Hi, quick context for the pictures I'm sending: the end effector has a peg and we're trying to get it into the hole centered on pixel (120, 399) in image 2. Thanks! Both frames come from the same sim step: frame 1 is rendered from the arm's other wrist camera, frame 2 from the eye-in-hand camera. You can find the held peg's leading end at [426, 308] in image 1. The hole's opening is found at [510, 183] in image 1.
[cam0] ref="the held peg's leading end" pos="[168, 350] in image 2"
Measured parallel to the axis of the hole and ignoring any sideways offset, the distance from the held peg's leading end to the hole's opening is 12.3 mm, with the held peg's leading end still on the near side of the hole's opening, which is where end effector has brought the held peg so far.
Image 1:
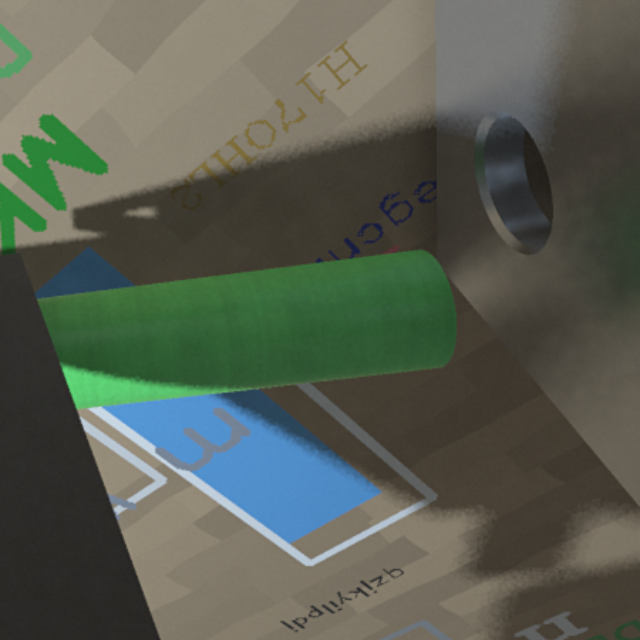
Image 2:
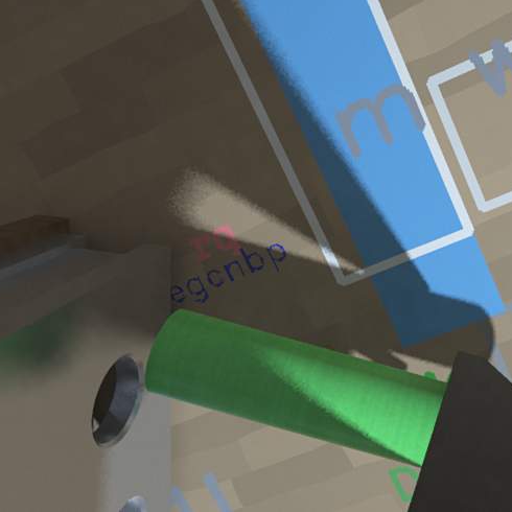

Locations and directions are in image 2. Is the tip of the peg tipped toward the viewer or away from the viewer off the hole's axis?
Toward
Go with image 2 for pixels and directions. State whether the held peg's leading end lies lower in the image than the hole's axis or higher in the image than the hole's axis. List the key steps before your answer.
Tip at [168, 350], hole at [120, 399]
Gap along the axis ≈ 12.3 mm
Pushed straight in, it lands at [108, 342]
Its miss has a component of 55.9 px toward the top of the picture
Scale that way ≈ 5.11 px/mm
Offset = 55.9 / 5.11 = 10.9 mm
Answer: Higher
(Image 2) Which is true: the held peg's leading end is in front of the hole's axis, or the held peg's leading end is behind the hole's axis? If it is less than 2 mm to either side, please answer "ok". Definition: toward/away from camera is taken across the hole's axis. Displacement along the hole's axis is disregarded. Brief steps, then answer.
Image 2: tip at [168, 350], hole at [120, 399]
Image 1: tip at [426, 308], hole at [510, 183]
Let g be the gap along the axis, d the offset away from image 2's camera, and s the offset downward in image 2
s ≈ -11.0 mm
In image 2 it looks 5.9 mm out along the axis: 0.89 g + 0.45 d + 0.02 s = 5.9
In image 1 it looks 14.4 mm across the axis (down is positive): -0.92 d - 0.39 s = 14.4
Solving: g = 12.4 mm, d = -11.0 mm
Answer: In front
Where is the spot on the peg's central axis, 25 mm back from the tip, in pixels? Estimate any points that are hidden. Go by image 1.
[249, 330]
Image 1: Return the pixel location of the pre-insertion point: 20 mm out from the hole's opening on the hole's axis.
[355, 222]
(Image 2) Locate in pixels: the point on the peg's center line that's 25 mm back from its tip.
[288, 383]
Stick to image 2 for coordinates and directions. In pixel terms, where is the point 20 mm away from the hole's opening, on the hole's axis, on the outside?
[211, 412]
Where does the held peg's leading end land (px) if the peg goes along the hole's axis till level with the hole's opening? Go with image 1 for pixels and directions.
[518, 287]
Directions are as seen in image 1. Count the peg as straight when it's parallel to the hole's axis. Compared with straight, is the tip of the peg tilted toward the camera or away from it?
The tip is tilted 6° away from the camera.
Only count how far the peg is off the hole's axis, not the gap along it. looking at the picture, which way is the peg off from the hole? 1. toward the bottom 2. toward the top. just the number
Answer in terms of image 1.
1
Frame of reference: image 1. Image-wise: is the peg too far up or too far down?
Too far down
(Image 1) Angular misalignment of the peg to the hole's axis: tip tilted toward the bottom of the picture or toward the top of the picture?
Down
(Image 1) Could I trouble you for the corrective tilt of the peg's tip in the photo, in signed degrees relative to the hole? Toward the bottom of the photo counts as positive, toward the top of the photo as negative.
-7°
